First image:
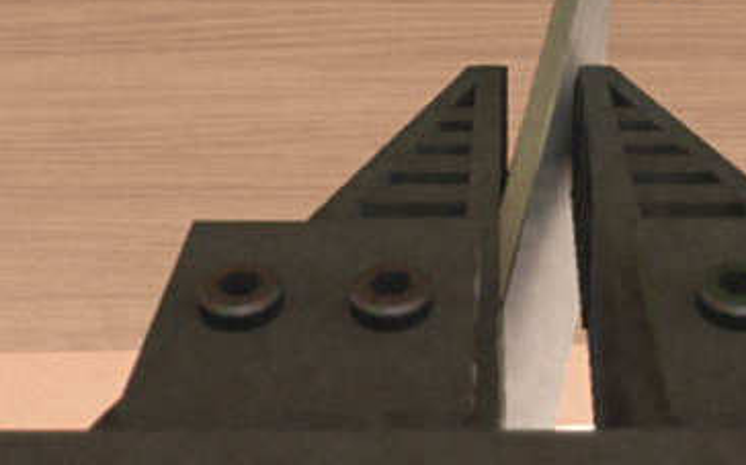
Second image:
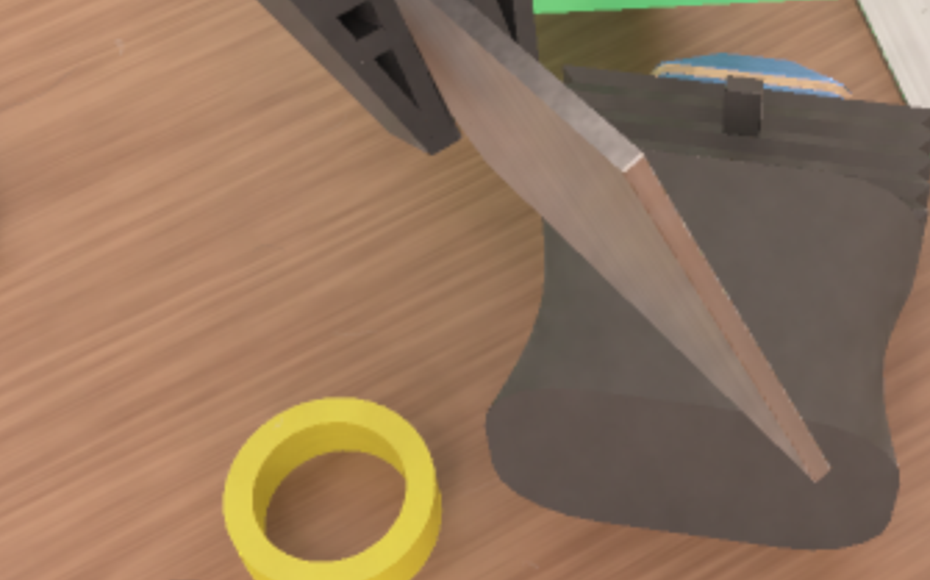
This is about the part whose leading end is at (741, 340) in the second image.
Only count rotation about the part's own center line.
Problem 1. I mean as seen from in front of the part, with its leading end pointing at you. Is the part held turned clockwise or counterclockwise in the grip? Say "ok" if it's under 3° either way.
Counterclockwise
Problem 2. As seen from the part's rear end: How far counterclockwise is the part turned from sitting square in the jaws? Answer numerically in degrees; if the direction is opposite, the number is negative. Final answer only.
-13
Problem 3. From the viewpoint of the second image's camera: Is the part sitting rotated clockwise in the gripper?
No
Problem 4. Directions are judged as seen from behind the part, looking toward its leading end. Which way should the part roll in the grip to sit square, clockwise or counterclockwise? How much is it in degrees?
Counterclockwise, 13°
